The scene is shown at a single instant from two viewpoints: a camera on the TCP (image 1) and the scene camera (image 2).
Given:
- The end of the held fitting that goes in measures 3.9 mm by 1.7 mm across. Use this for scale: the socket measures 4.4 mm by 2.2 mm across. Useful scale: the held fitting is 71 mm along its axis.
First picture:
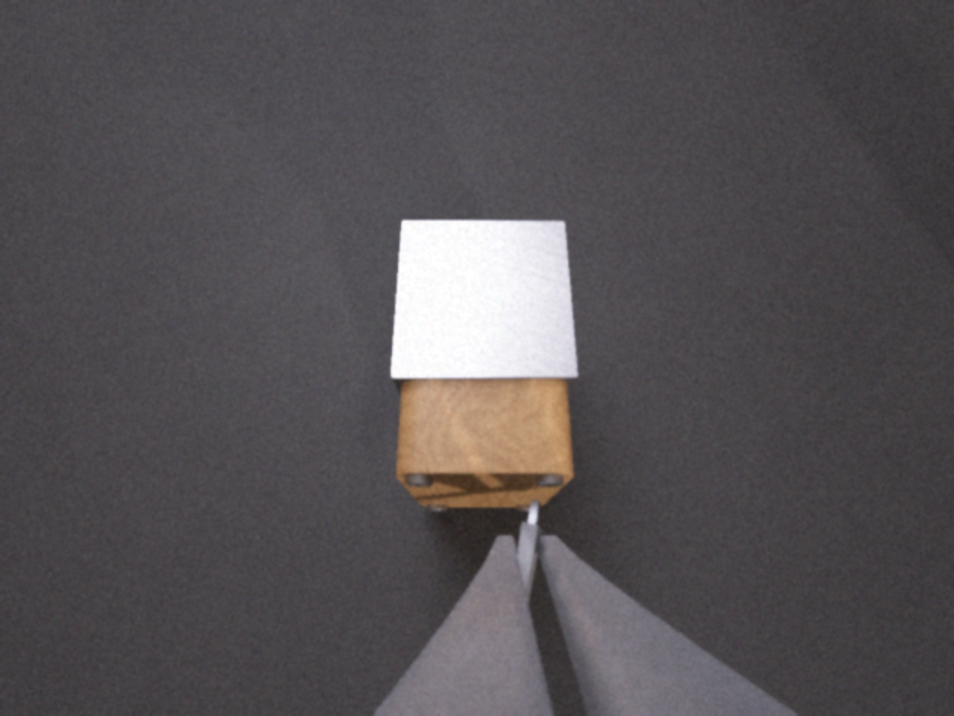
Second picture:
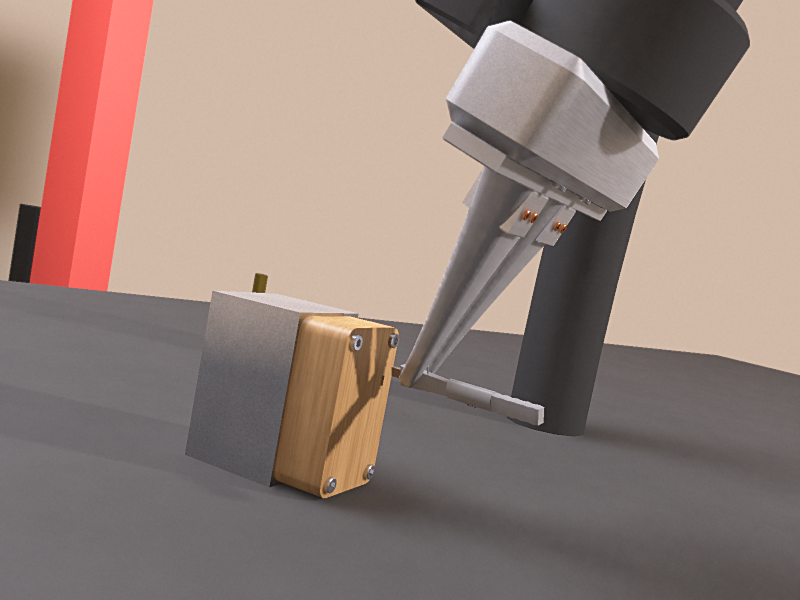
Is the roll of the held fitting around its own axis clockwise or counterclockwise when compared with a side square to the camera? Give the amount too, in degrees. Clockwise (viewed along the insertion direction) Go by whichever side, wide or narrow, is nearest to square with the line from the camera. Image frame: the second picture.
Can't tell exactly from this view: somewhere between 14.0° counterclockwise and 63.0° counterclockwise. I'd look again from closer, or from another side.

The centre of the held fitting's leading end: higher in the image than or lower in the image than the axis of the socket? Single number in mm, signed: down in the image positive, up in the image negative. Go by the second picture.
-5

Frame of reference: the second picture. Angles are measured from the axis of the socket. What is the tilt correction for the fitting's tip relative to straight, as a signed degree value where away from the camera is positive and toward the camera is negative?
-12.7°

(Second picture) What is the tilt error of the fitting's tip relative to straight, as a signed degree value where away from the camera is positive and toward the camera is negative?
+12.7°

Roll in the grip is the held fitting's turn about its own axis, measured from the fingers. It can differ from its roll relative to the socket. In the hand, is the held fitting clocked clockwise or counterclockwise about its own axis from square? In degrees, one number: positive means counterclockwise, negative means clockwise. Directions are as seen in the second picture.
+13.7

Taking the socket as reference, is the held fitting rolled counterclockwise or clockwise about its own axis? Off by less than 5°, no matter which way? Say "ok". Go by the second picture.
Counterclockwise
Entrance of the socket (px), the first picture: (533, 487)
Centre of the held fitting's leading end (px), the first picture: (536, 501)
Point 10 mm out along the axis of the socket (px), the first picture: (535, 528)
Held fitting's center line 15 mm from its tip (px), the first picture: (525, 565)
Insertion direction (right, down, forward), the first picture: [0.00, -0.92, 0.39]
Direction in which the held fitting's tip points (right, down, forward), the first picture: [0.22, -0.89, 0.40]
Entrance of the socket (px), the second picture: (382, 380)
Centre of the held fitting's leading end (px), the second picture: (392, 371)
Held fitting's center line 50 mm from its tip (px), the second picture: (493, 401)
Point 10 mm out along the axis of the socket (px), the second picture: (403, 386)
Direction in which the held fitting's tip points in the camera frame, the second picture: [-0.74, -0.17, 0.65]
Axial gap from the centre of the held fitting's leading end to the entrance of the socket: 4 mm
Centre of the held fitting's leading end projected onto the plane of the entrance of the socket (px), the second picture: (384, 368)
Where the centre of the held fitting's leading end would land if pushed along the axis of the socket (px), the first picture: (535, 484)

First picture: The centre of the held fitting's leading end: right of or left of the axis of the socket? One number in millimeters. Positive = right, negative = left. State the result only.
+1
